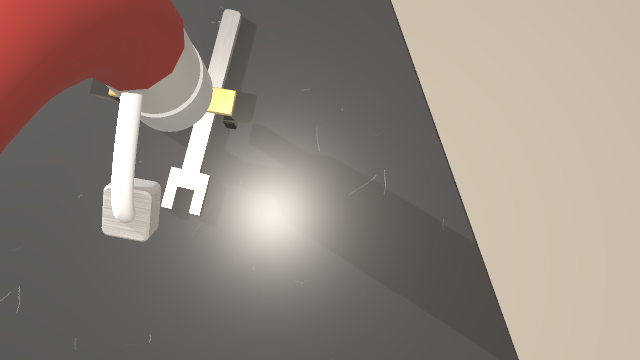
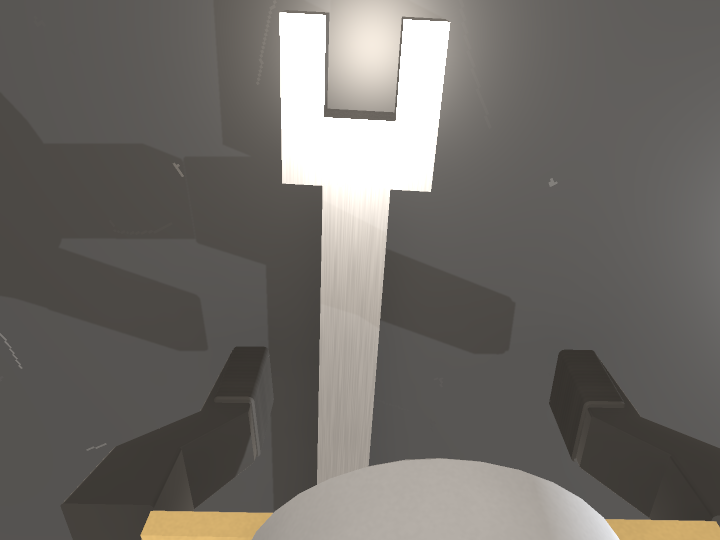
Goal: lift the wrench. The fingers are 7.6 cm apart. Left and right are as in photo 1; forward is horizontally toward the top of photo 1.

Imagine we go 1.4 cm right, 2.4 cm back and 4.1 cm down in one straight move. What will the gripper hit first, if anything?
The table
